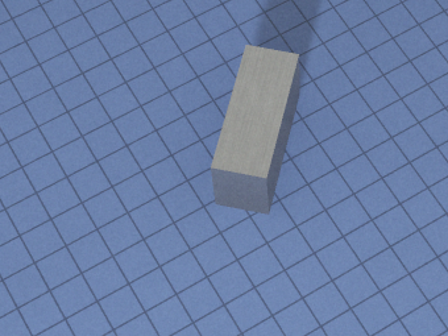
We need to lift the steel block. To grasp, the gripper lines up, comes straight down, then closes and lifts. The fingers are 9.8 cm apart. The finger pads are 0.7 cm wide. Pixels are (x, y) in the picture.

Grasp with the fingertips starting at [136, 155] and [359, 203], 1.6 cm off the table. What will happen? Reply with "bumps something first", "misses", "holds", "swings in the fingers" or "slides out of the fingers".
holds
